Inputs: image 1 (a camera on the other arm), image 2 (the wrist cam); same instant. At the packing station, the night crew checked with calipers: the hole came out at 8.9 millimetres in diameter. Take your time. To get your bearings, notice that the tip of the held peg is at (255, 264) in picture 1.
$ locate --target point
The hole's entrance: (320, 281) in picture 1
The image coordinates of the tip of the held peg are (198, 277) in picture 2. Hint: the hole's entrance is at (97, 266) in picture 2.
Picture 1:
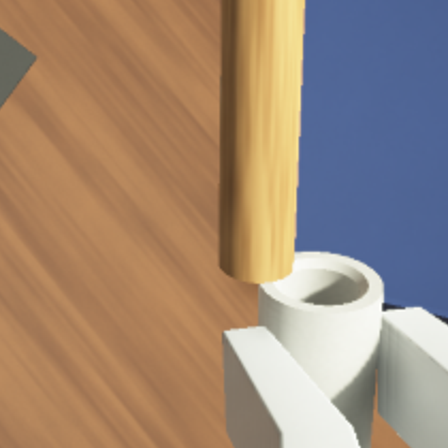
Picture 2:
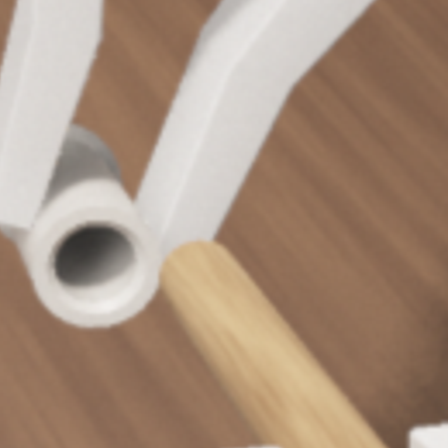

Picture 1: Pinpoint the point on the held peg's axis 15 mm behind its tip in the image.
(258, 143)
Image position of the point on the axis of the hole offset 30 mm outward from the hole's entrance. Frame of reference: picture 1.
(332, 40)
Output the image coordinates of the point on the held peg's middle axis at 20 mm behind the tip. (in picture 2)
(249, 348)
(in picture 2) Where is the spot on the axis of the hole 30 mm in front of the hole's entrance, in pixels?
(156, 374)
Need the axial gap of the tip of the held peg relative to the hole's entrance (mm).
5
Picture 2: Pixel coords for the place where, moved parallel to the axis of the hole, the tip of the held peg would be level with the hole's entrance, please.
(186, 261)
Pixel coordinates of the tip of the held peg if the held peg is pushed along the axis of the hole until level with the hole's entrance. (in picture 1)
(254, 303)
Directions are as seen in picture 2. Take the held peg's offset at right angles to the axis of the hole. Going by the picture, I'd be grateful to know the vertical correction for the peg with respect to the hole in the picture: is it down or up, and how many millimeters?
Down, 1 mm
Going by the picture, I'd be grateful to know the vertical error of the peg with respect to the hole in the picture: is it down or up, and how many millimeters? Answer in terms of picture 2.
Up, 1 mm
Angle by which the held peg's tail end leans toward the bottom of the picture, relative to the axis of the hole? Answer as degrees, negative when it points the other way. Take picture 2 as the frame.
0
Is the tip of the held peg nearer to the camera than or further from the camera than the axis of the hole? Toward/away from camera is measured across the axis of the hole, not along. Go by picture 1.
nearer
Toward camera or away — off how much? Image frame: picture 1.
6 mm toward the camera.
